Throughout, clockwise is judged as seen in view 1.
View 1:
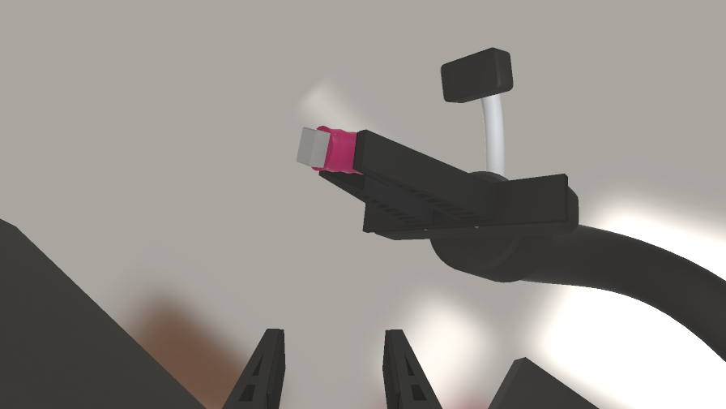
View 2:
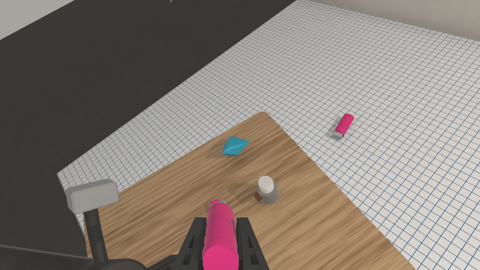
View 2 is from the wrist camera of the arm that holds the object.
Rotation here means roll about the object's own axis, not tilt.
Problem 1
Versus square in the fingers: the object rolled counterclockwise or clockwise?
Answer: clockwise

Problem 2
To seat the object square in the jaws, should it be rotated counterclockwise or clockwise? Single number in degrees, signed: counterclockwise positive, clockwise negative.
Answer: +22.0
